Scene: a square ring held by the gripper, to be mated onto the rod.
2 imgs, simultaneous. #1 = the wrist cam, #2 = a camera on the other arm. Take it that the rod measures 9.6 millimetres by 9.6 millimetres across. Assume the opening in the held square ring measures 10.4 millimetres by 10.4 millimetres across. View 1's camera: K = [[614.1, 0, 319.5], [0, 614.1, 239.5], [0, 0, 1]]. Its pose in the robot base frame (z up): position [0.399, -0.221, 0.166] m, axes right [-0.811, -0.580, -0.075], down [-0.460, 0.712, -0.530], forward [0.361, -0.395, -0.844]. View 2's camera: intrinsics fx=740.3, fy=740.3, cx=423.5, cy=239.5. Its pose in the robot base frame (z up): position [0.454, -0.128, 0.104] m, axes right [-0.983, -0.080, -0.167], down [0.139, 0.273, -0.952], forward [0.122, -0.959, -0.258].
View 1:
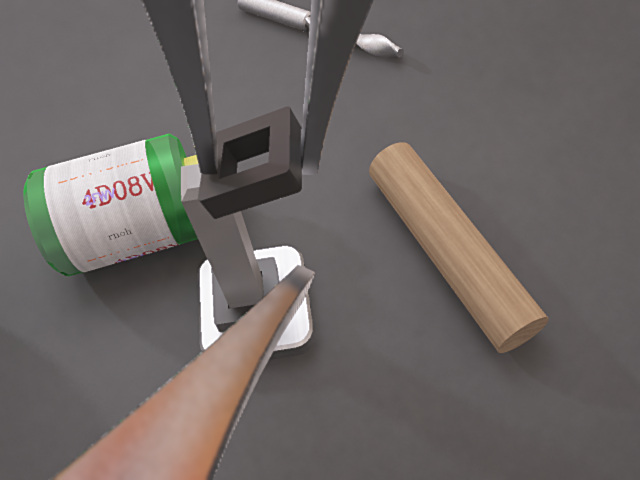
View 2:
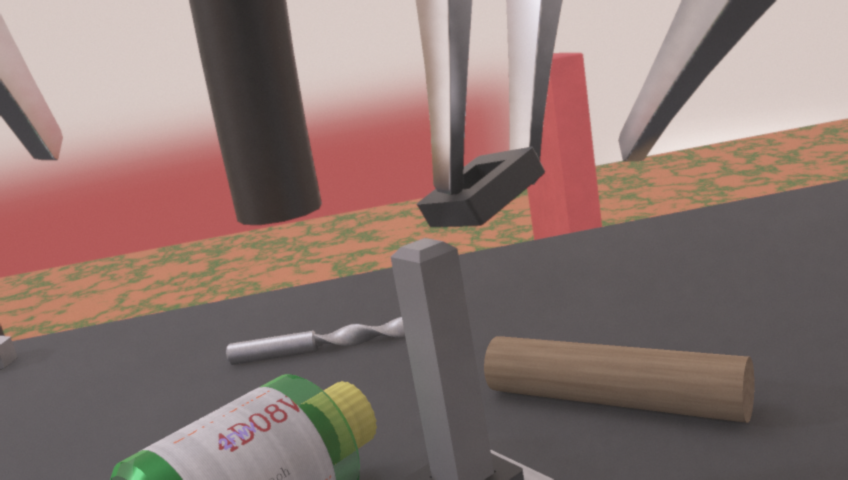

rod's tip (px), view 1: (201, 175)
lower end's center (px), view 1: (259, 172)
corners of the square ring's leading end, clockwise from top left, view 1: (221, 155), (302, 126), (302, 192), (213, 221)
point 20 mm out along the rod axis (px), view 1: (175, 107)
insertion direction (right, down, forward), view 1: [0.08, 0.53, 0.84]
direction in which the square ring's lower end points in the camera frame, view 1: [0.39, 0.59, 0.71]
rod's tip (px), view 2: (422, 244)
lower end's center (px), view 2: (486, 201)
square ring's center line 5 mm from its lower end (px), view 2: (474, 179)
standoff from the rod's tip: 6 mm
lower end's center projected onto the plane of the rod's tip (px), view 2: (490, 228)
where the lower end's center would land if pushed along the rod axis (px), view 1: (263, 189)
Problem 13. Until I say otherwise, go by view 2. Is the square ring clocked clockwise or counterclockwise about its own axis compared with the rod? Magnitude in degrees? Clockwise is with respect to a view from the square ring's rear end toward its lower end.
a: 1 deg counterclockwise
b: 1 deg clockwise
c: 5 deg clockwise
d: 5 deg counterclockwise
c
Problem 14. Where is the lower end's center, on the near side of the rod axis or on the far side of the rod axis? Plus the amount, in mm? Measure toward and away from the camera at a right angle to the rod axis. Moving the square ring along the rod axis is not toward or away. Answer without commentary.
3 mm to the far side
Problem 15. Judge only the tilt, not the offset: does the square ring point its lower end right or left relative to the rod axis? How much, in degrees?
20 deg right
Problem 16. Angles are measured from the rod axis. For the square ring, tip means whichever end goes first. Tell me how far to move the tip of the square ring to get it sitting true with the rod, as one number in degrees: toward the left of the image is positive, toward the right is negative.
20°
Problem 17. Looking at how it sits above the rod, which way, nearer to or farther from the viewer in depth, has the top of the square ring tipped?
Toward the viewer
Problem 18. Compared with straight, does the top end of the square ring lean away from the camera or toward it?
toward
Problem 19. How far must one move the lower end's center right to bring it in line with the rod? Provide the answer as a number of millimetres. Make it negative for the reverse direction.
-14
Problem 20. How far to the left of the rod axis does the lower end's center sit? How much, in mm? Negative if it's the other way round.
-14
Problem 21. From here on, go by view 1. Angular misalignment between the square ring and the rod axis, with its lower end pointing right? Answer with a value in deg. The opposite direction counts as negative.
+16
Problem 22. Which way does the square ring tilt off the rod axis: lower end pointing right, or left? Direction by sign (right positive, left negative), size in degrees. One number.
+16
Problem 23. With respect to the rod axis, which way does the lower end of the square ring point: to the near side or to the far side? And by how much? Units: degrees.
13 deg to the near side
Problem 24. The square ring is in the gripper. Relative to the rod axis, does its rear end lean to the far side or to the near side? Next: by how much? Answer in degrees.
13 deg to the far side
